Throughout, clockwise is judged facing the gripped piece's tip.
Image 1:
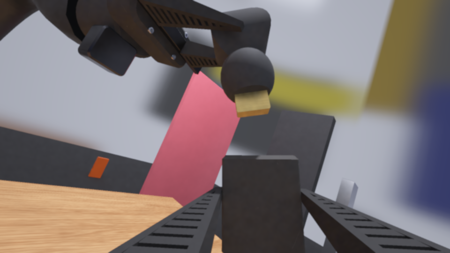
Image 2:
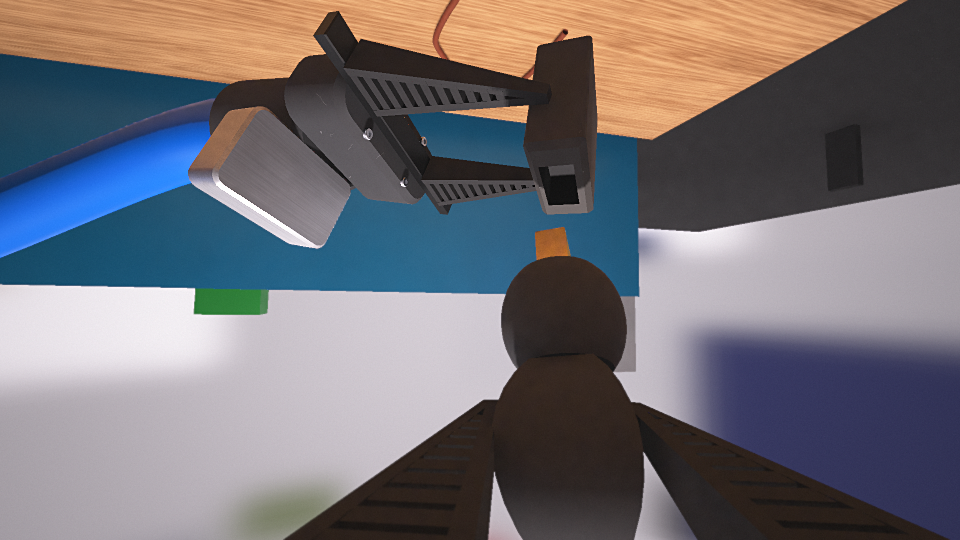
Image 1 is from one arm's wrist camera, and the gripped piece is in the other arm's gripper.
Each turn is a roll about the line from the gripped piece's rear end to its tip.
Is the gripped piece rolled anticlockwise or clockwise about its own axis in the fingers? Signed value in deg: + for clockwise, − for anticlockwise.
13
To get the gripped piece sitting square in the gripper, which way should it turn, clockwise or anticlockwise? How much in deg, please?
Anticlockwise, 13°
